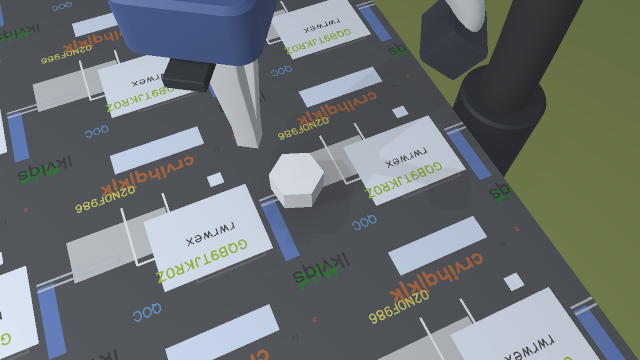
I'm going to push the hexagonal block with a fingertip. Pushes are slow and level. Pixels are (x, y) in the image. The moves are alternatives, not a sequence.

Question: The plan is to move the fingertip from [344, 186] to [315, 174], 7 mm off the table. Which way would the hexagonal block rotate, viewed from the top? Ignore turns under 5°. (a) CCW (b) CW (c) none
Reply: a

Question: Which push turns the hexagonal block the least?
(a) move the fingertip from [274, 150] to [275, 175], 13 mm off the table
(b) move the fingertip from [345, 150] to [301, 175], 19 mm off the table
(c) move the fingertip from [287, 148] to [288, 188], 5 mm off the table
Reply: (b)

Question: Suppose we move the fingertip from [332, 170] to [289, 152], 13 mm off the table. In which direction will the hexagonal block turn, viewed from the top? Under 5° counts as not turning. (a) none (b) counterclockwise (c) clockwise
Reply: b

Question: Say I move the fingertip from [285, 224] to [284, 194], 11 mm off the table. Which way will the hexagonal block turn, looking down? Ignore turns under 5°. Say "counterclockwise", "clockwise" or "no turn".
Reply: clockwise

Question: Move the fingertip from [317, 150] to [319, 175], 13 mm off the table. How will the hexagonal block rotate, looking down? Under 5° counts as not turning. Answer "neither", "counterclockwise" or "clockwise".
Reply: clockwise

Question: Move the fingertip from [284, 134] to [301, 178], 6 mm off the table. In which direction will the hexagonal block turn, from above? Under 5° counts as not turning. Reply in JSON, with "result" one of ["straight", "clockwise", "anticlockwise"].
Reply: {"result": "clockwise"}

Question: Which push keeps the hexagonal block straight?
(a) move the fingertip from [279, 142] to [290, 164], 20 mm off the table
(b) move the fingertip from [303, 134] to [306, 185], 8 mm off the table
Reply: (a)

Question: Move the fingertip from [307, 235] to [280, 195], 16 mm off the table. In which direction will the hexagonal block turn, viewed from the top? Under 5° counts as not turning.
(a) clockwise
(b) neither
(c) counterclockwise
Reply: a
